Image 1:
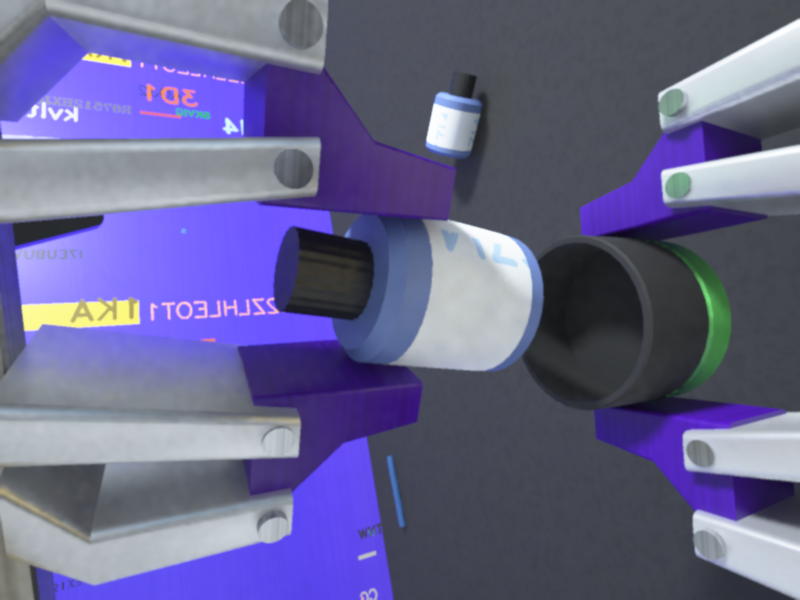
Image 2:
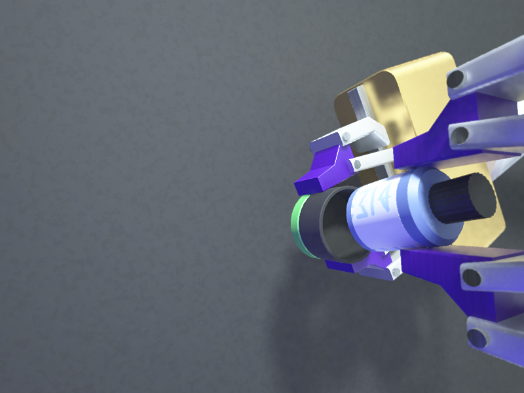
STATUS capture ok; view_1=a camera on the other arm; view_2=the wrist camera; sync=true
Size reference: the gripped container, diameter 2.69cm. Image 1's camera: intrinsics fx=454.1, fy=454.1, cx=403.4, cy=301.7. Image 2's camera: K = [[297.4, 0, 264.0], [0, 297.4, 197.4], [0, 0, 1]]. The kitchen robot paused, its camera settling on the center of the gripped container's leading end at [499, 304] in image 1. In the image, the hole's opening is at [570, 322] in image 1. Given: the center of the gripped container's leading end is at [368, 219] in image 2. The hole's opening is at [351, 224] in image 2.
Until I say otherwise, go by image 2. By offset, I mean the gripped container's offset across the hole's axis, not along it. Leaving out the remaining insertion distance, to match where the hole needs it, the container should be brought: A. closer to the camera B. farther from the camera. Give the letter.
B
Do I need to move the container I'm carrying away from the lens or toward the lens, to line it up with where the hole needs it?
I need to move it away from the lens.
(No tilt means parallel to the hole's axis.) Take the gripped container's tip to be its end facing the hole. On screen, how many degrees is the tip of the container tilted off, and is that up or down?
9°, down
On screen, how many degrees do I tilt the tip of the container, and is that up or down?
9°, up
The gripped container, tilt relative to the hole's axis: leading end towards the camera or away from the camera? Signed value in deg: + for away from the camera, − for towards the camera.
0
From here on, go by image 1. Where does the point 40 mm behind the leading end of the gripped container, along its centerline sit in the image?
[307, 272]
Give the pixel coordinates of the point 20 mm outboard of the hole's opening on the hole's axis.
[493, 325]
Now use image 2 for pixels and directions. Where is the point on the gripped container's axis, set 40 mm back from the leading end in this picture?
[469, 197]
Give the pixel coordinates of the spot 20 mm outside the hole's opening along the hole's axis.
[386, 224]
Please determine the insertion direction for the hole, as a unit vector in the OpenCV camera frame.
[-0.45, 0.07, 0.89]
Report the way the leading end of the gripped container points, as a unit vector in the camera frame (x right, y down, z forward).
[-0.44, 0.22, 0.87]
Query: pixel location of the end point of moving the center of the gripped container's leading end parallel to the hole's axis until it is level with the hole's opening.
[342, 219]
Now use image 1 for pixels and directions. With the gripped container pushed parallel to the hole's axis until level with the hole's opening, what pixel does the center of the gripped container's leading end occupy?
[556, 303]
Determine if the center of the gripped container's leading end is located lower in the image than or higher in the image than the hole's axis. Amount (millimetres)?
Higher, 4.1 mm
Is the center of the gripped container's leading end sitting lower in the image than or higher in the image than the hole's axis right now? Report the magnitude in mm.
Higher, 4.1 mm
